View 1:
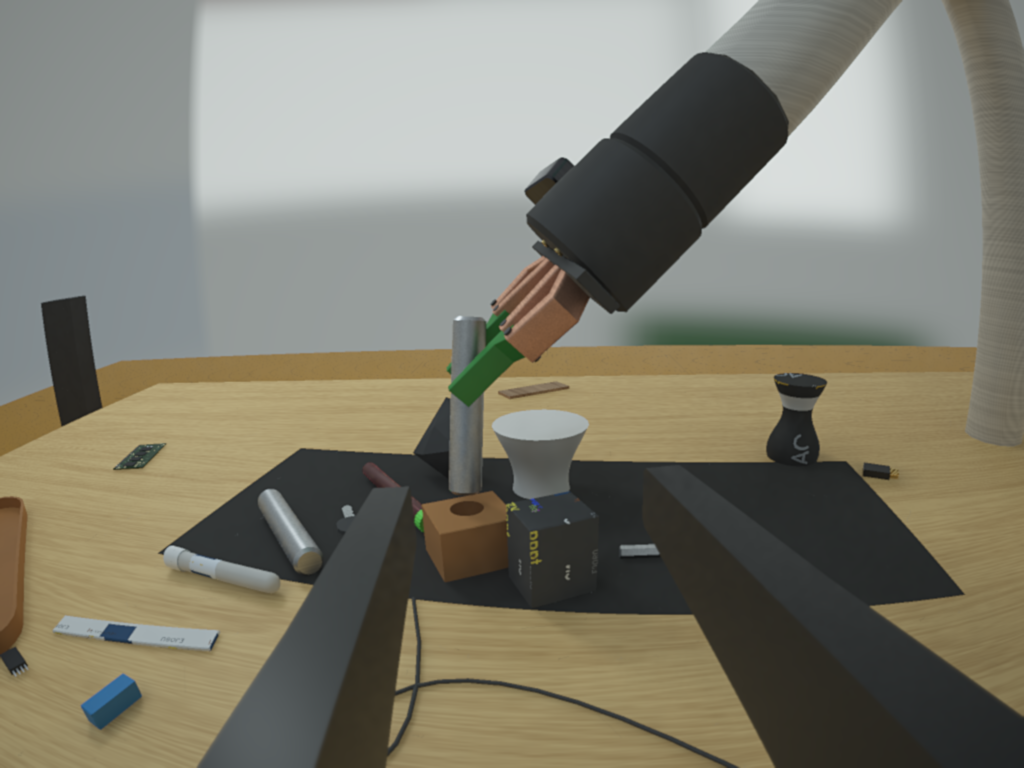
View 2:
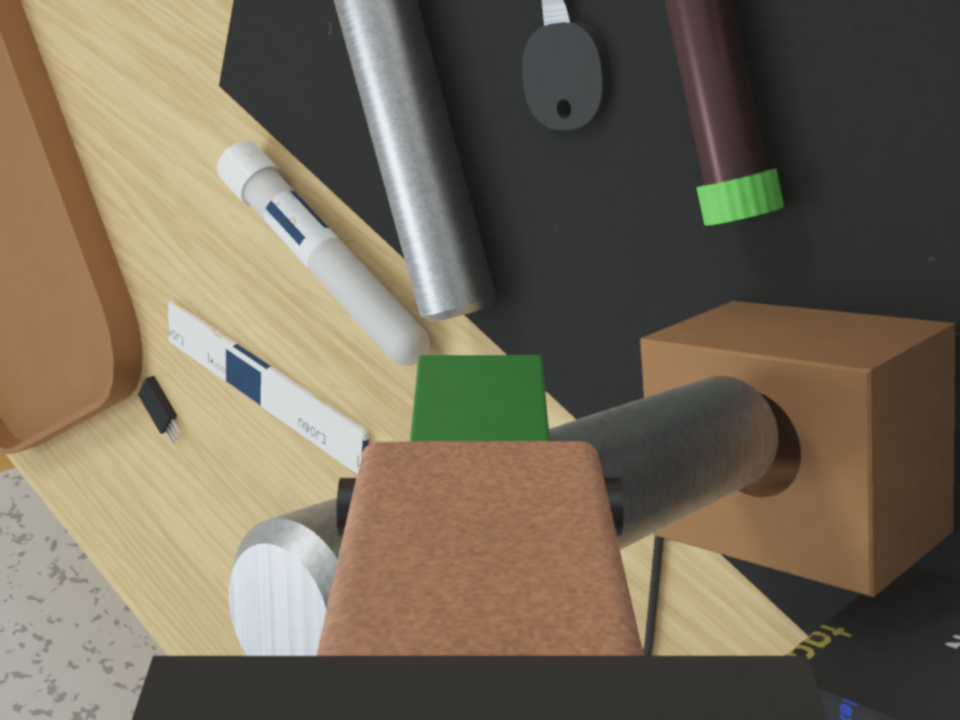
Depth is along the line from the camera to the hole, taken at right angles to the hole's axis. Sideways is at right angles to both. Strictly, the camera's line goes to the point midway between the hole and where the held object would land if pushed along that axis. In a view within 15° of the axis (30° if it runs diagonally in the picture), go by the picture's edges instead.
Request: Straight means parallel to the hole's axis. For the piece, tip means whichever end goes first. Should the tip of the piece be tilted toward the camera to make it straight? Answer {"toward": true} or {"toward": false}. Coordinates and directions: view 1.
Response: {"toward": false}

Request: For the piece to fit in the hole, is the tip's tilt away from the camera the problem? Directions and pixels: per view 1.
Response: No

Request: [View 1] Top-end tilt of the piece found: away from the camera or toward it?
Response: The top end is tilted 10° away from the camera.

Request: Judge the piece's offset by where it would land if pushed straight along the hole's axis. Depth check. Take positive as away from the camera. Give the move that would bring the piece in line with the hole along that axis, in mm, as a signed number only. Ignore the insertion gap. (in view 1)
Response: -5

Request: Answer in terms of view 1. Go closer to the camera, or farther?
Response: Closer.

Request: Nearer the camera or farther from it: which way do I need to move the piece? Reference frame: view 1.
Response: Nearer the camera.

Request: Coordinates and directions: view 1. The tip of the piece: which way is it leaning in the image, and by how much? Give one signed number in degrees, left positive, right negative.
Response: 5°

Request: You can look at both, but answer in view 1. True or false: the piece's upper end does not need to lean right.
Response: true
